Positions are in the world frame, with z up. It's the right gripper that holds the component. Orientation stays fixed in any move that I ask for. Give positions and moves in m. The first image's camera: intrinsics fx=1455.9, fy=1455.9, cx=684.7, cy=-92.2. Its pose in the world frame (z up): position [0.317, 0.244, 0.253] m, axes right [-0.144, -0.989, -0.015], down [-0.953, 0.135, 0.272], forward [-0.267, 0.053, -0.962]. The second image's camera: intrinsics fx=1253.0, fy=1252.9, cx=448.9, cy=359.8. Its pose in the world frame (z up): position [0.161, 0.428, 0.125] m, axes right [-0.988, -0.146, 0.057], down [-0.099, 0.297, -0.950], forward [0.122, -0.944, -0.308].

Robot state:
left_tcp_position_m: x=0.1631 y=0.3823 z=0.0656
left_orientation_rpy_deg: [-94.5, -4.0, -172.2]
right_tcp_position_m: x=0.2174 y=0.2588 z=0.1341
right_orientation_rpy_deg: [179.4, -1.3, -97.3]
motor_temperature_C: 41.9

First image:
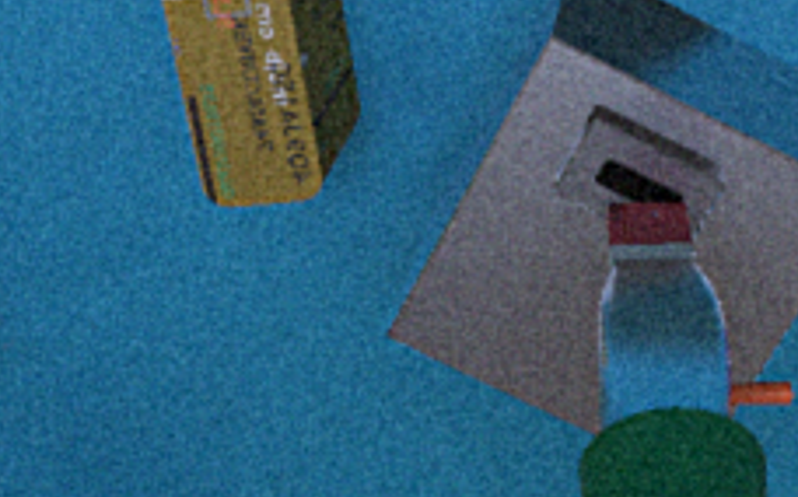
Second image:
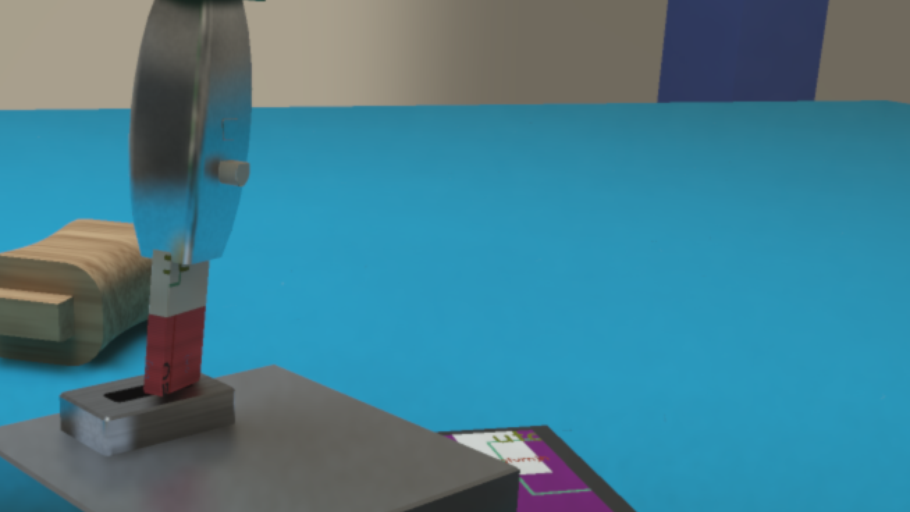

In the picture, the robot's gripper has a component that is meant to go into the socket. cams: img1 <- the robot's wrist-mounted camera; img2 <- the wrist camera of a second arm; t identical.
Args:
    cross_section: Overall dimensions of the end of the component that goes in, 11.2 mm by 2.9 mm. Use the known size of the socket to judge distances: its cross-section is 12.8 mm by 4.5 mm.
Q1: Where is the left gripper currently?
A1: x=0.1631 y=0.3823 z=0.0656
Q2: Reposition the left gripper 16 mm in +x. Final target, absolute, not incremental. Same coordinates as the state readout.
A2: x=0.1791 y=0.3823 z=0.0656
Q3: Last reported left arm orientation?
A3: [-94.5, -4.0, -172.2]
